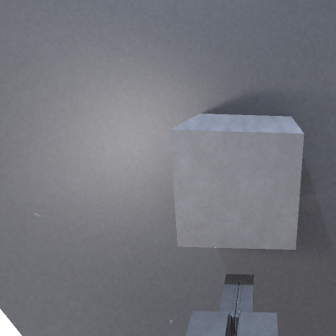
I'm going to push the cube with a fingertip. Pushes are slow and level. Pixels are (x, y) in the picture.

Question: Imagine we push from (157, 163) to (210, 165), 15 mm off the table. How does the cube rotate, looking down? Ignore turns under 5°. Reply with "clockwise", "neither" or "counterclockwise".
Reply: neither
